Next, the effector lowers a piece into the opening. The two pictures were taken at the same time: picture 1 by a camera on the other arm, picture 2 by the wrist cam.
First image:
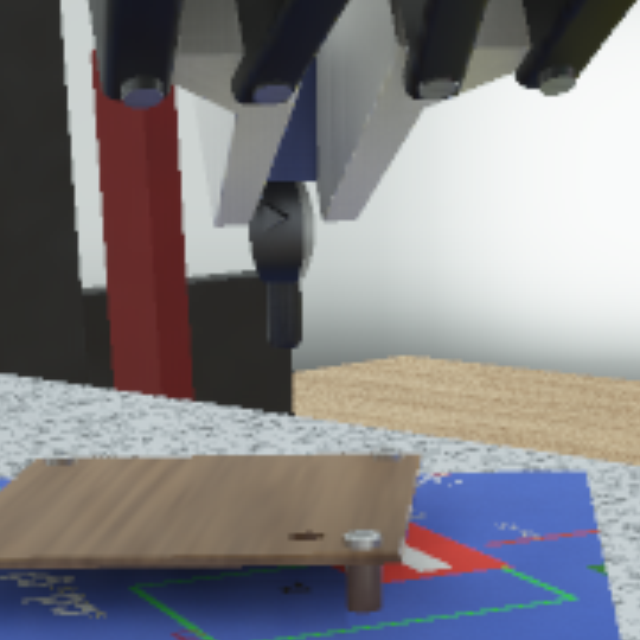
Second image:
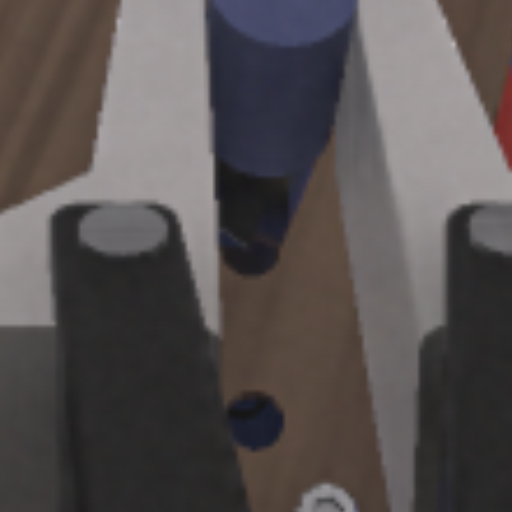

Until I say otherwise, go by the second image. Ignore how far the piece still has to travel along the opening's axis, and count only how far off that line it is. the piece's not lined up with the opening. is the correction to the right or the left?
to the right

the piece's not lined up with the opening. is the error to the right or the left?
to the left

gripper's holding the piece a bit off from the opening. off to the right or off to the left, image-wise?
to the left

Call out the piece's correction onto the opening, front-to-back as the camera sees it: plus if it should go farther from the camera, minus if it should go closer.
-2 mm
